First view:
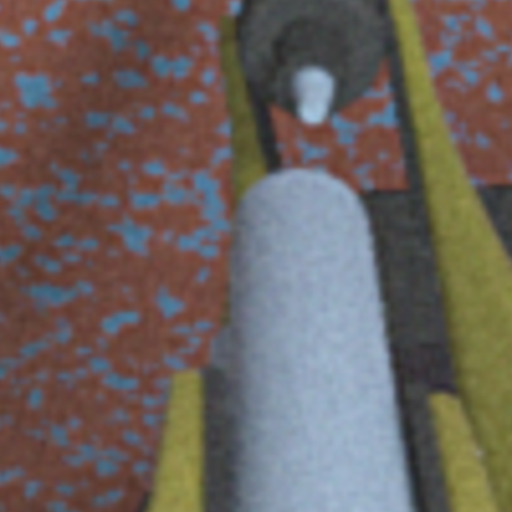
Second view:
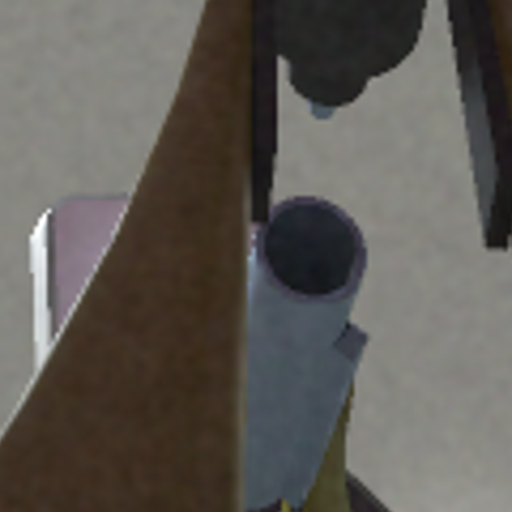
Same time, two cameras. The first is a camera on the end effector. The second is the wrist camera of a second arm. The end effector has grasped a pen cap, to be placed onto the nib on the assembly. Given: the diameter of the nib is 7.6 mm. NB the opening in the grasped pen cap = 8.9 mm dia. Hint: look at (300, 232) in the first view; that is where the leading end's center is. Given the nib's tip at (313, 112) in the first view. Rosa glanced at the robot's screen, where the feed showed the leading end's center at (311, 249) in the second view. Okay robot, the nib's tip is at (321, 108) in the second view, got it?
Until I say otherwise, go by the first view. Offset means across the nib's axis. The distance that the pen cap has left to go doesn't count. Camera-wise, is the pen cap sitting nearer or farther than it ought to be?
nearer

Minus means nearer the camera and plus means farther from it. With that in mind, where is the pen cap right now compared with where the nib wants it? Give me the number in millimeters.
-0.8 mm

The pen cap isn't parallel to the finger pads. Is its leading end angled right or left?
Right

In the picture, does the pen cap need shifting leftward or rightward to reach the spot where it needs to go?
It needs shifting rightward.

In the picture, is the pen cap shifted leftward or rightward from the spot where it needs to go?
It's shifted leftward.

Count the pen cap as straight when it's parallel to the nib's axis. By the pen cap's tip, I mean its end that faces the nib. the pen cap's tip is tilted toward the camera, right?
no

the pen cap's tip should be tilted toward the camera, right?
yes
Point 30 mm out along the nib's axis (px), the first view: (321, 290)
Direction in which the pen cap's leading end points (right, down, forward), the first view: [0.09, -0.24, 0.97]
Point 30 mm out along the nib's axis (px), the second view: (290, 299)
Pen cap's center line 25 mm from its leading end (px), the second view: (280, 353)
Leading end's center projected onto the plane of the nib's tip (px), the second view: (336, 100)
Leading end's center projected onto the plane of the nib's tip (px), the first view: (296, 104)
